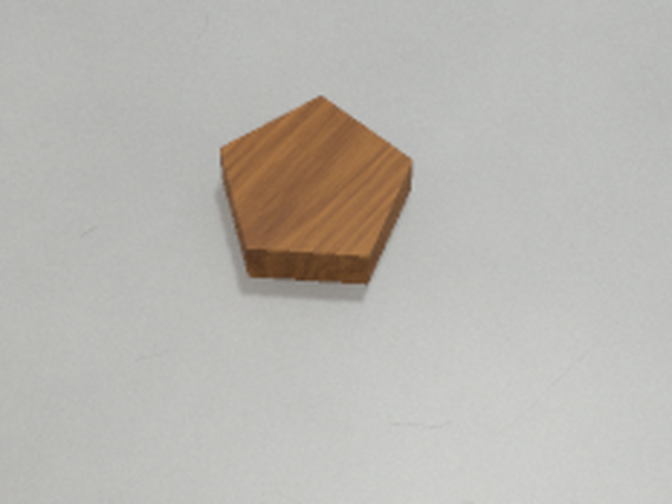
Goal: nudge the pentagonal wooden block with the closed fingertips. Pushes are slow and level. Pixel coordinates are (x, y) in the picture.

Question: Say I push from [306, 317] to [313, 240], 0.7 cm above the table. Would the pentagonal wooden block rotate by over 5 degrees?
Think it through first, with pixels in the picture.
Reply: In the picture, it goes mostly up.
The center of mass is at [314, 195].
The push's line passes through the center of mass.
Pushing up, through the center of mass, slides it with almost no turn.
Answer: No.
